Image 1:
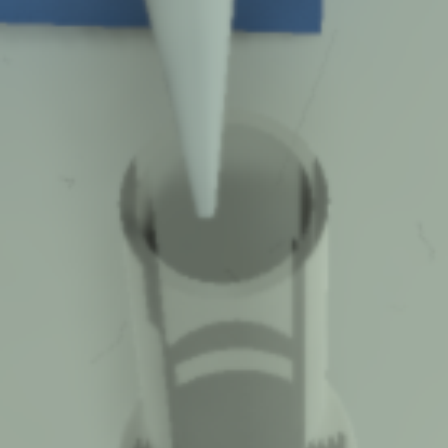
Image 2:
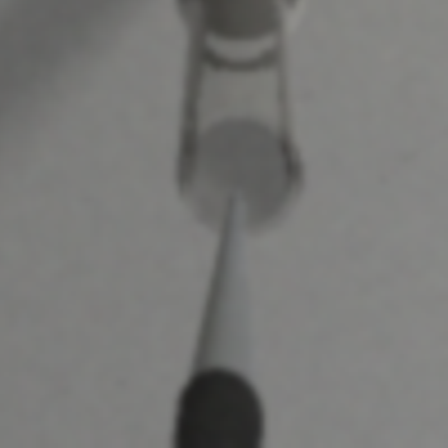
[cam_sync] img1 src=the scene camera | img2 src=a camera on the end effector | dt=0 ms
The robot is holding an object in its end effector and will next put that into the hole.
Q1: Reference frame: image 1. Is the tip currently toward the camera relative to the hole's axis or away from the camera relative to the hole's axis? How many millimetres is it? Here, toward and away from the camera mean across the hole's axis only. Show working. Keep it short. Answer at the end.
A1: Image 1: tip at [205, 209], hole at [224, 201]
Image 2: tip at [236, 193], hole at [239, 173]
Let g be the gap along the axis, d the offset away from image 1's camera, and s the offset to the right in image 1
s ≈ -1.5 mm
In image 1 it looks -0.6 mm out along the axis: 0.44 g + 0.9 d + 0.01 s = -0.6
In image 2 it looks 2.2 mm out along the axis: 0.49 g - 0.66 d - 0.57 s = 2.2
Solving: g = 1.1 mm, d = -1.2 mm
Final answer: 1.2 mm toward

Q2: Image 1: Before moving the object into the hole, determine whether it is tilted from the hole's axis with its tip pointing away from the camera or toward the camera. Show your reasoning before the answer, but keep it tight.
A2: If it were straight, the object would be seen about 26° from end-on
It's seen about 29° from end-on
Its rear end leans 29 - 26 = 3° away from the camera, so its tip points toward the camera
Final answer: toward

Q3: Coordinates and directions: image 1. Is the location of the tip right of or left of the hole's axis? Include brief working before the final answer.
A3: Tip at [205, 209], hole at [224, 201]
Gap along the axis ≈ 1.2 mm
Pushed straight in, it lands at [205, 216]
Its miss has a component of 19.0 px left
Scale that way ≈ 12.69 px/mm
Offset = 19.0 / 12.69 = 1.5 mm
Final answer: left
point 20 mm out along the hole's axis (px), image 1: [217, 77]
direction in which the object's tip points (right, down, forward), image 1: [0.00, 0.64, 0.77]
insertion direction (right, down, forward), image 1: [-0.01, 0.60, 0.80]
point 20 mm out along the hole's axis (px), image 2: [239, 275]
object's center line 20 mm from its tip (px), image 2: [229, 291]
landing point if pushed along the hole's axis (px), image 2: [236, 187]

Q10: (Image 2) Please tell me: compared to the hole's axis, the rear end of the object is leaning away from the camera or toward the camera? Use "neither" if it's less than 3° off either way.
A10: neither

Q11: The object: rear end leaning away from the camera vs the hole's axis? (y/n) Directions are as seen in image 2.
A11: no

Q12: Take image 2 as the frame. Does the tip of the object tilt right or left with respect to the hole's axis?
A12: right

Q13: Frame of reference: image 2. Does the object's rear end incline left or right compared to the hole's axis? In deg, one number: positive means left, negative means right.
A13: 2
